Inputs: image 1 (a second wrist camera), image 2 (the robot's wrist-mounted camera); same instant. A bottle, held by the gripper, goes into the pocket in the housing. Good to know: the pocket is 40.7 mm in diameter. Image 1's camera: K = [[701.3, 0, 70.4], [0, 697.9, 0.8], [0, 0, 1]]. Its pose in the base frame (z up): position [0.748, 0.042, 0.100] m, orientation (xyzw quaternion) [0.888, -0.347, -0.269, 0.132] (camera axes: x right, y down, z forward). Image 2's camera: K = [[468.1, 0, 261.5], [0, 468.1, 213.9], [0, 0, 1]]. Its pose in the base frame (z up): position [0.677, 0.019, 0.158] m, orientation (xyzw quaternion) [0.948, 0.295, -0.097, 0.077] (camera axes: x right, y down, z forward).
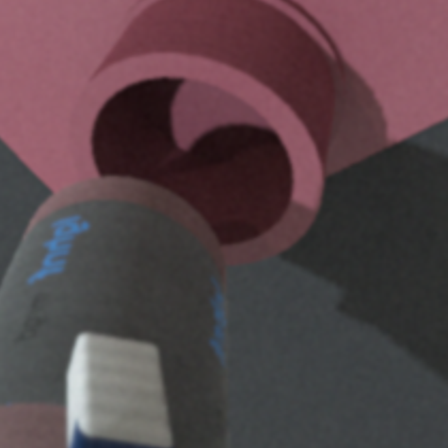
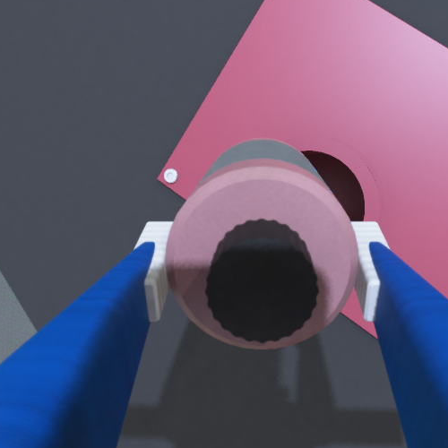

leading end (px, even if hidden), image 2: (262, 195)
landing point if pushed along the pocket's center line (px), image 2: (272, 192)

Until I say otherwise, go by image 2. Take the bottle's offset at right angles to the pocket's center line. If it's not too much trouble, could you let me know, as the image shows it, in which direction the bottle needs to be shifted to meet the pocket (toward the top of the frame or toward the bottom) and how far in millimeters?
Toward the bottom of the frame, 5 mm

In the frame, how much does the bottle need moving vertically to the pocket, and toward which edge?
5 mm, toward the bottom edge
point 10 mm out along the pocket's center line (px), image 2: (303, 209)
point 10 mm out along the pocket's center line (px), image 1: (173, 198)
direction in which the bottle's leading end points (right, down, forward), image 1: [0.20, -0.26, 0.95]
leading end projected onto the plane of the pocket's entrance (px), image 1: (150, 200)

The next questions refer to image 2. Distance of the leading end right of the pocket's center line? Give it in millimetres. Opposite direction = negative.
-13

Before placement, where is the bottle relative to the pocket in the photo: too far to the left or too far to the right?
It's too far to the left.
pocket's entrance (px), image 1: (186, 165)
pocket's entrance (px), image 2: (307, 207)

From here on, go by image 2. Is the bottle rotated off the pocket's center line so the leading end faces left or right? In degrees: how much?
13° left

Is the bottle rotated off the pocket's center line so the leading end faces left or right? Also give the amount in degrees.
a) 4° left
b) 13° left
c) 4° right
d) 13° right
b
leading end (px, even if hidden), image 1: (123, 261)
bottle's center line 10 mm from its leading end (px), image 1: (115, 296)

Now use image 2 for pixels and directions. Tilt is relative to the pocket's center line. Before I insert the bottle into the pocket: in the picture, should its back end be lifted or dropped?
Lifted

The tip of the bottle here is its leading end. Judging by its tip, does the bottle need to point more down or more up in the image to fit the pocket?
down
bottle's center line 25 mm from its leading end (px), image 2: (262, 213)
